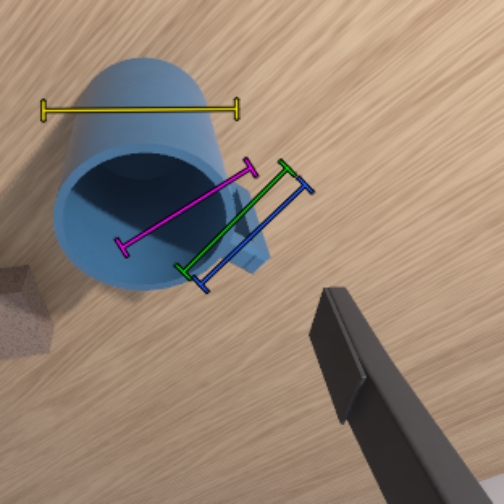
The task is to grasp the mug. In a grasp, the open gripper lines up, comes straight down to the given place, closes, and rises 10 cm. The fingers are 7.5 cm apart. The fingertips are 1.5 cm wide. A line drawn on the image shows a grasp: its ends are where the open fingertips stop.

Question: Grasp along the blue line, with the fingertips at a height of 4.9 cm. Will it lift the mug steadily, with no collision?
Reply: Yes.
